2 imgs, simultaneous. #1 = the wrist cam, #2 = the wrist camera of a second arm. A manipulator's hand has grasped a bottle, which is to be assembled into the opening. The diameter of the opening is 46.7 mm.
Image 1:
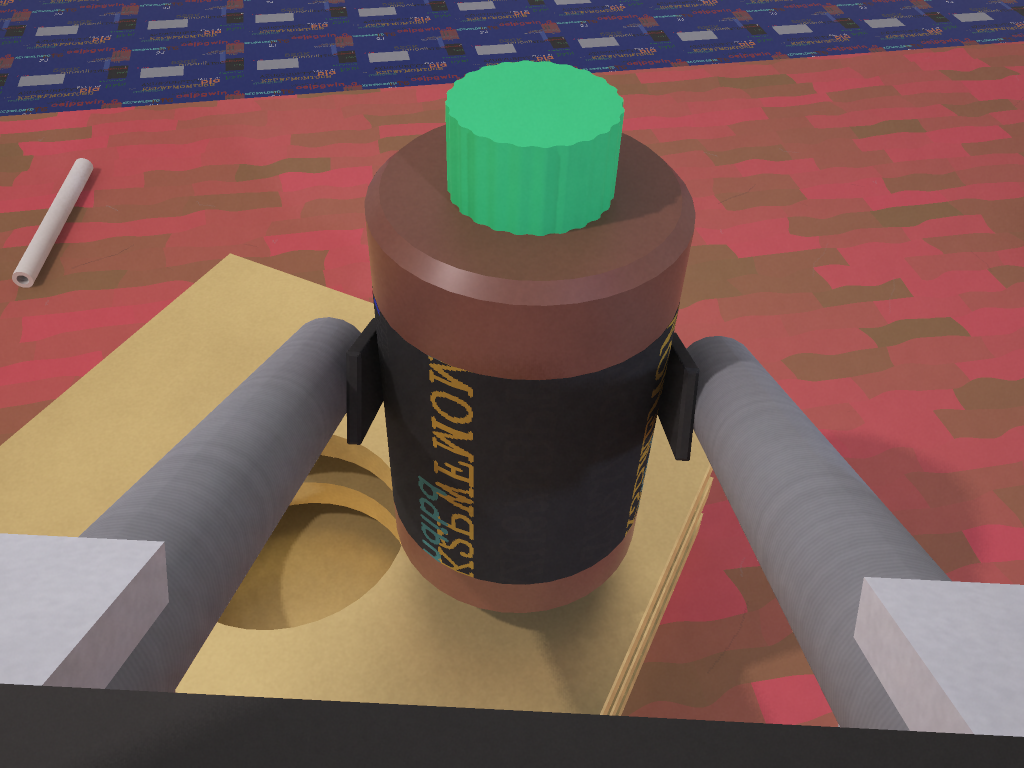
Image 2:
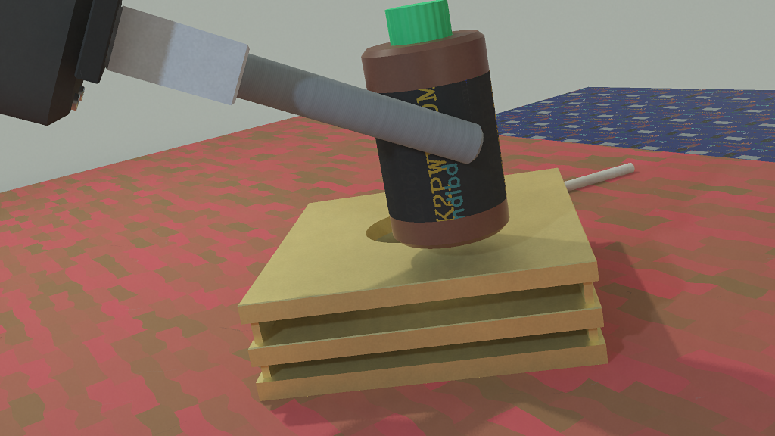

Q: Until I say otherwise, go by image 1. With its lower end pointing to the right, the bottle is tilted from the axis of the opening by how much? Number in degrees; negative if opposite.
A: 0
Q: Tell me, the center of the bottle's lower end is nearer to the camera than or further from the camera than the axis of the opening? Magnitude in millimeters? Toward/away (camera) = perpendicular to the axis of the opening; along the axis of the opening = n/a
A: nearer, 11.1 mm
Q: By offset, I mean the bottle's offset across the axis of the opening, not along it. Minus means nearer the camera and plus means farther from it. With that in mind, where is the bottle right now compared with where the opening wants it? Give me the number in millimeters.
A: -11.1 mm
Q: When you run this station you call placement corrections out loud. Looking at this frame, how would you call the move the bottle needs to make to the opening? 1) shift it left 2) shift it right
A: 1
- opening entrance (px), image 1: [284, 521]
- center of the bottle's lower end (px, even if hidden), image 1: [514, 515]
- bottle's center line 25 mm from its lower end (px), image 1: [519, 421]
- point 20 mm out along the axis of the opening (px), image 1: [268, 452]
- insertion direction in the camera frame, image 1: [-0.03, 0.71, 0.70]
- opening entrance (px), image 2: [420, 223]
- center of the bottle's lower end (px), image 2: [451, 230]
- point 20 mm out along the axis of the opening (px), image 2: [412, 178]
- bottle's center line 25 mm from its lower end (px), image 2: [441, 164]
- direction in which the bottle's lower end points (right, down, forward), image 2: [0.17, 0.95, 0.27]
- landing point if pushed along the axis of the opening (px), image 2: [454, 251]
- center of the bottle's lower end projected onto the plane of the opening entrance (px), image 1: [513, 541]
